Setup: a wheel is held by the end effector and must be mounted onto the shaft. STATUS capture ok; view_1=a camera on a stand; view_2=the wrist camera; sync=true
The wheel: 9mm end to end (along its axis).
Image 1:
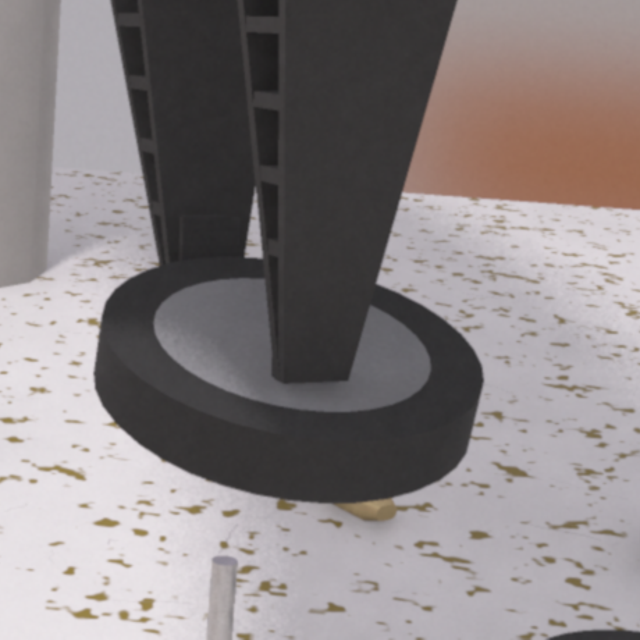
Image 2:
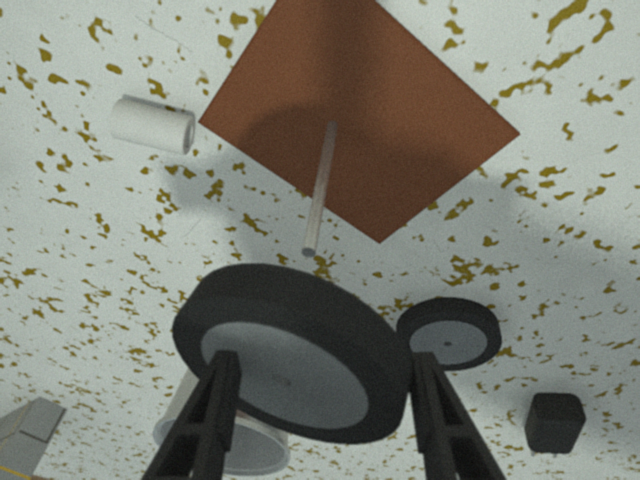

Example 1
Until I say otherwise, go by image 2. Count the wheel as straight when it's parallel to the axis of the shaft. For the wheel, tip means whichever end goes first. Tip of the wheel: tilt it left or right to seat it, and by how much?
Left by 12.3°
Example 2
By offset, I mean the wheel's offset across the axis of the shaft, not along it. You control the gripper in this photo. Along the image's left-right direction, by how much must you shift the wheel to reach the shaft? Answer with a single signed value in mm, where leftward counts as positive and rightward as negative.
+1.3 mm
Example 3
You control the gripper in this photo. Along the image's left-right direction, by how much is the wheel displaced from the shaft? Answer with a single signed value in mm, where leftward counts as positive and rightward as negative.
-1.3 mm
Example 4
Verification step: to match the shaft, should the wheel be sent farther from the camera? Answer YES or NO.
NO
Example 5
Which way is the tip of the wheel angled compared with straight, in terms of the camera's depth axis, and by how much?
Toward the camera, 2.5°
